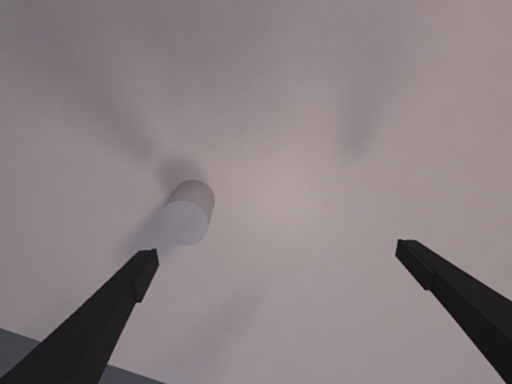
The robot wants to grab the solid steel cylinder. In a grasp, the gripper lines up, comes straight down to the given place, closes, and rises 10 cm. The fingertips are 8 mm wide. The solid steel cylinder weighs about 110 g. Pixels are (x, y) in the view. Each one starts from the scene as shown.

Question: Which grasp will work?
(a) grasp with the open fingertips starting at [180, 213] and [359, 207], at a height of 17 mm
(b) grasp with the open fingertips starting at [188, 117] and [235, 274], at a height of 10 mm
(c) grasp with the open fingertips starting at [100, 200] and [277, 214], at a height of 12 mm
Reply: (c)
